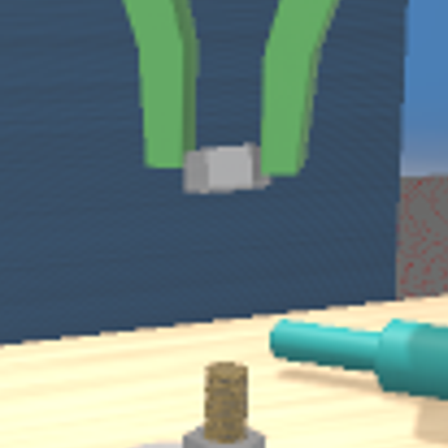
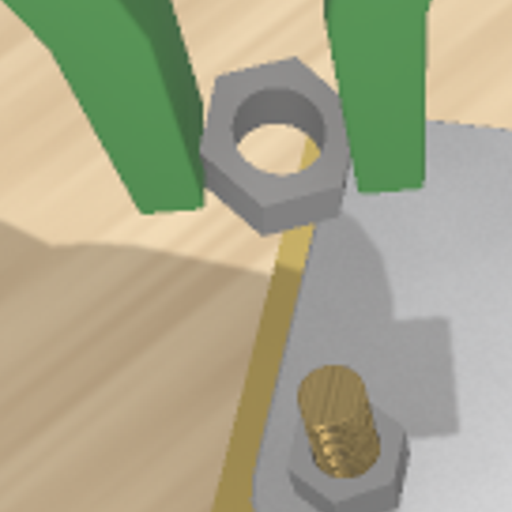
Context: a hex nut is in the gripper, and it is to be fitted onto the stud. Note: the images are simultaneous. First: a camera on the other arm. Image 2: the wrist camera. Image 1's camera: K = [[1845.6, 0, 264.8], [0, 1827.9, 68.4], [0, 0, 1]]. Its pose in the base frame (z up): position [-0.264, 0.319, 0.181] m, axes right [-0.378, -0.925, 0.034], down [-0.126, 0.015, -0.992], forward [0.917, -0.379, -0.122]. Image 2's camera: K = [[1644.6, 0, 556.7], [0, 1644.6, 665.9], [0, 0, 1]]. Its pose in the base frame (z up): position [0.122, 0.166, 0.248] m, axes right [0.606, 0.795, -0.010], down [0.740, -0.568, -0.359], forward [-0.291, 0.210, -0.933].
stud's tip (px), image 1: (227, 367)
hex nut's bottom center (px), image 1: (228, 188)
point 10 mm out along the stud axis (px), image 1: (228, 313)
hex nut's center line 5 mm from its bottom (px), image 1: (226, 160)
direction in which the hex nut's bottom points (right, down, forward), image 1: [0.09, 0.99, -0.12]
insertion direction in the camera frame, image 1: [-0.03, 0.99, 0.12]
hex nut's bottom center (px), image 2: (278, 165)
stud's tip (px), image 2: (331, 393)
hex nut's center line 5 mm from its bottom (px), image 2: (279, 140)
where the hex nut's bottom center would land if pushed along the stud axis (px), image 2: (328, 356)
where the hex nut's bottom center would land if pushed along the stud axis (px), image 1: (222, 375)

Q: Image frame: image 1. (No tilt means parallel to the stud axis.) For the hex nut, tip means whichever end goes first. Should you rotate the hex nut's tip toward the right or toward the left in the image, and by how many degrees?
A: Toward the left, 7°

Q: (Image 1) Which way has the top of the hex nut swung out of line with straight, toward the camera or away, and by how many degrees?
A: Away from the camera, 14°

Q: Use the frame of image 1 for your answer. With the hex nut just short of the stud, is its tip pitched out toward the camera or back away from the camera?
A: Out toward the camera

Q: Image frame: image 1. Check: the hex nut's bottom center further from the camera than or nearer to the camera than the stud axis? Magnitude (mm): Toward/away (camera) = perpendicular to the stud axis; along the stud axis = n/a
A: nearer, 5 mm

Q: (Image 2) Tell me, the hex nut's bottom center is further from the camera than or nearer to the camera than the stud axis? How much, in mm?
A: further, 5 mm

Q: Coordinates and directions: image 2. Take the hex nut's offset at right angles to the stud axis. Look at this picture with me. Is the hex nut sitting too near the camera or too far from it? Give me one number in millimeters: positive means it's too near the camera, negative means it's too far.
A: -5 mm
